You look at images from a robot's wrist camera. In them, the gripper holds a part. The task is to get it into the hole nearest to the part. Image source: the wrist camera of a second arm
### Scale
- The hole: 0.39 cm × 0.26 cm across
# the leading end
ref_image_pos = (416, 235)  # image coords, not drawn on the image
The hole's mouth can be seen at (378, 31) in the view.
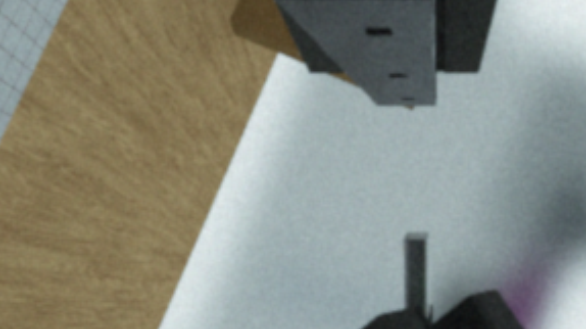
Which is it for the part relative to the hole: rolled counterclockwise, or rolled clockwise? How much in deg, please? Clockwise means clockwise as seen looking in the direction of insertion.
counterclockwise, 1 degree
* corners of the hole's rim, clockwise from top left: (362, 27), (390, 27), (393, 35), (366, 35)
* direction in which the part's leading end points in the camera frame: [0.00, -0.98, -0.22]
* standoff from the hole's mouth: 19.0 mm
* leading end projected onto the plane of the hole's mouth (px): (415, 31)
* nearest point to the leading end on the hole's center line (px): (380, 235)
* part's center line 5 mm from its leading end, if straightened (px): (416, 286)
